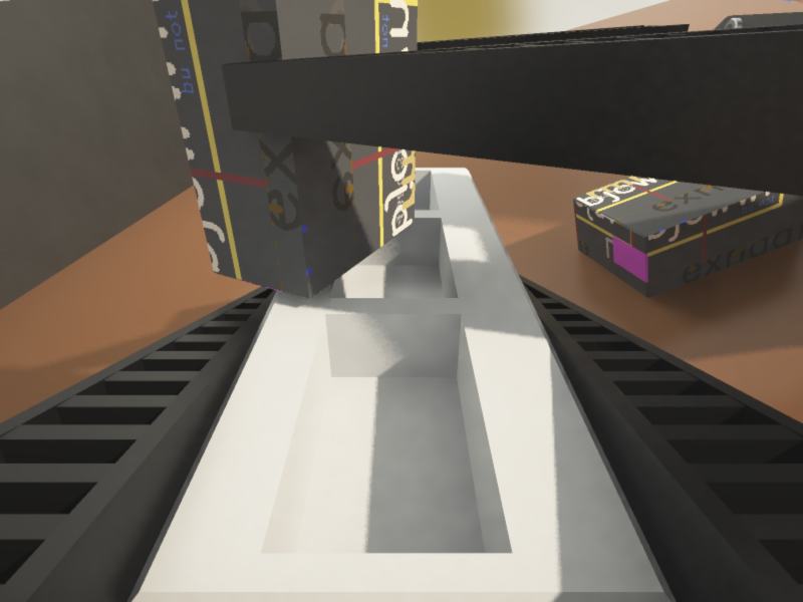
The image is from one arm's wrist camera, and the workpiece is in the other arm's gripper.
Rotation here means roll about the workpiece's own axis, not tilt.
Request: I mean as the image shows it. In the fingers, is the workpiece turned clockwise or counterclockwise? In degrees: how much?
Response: clockwise, 27°
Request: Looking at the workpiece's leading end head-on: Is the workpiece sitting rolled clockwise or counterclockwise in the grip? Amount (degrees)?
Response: counterclockwise, 27°
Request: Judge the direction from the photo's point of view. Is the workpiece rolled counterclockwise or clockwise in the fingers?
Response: clockwise
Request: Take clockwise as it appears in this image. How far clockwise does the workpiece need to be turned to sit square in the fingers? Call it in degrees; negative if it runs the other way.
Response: -27
